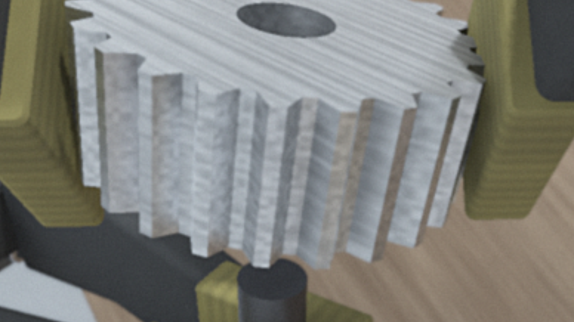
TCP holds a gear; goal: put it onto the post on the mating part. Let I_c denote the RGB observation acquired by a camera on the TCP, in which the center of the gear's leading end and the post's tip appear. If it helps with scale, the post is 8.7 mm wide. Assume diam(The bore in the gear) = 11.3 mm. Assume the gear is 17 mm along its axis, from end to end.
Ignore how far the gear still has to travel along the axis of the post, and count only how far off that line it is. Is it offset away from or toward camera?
Away
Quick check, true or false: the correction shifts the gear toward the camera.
True
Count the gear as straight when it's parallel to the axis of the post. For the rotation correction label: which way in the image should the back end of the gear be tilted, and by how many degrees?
Left, 6°
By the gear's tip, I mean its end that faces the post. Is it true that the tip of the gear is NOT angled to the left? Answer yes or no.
no
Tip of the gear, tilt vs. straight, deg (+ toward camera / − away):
2°
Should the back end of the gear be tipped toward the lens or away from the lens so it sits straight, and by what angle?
Toward the lens, 2°
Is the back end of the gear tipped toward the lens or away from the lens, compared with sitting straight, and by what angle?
Away from the lens, 2°
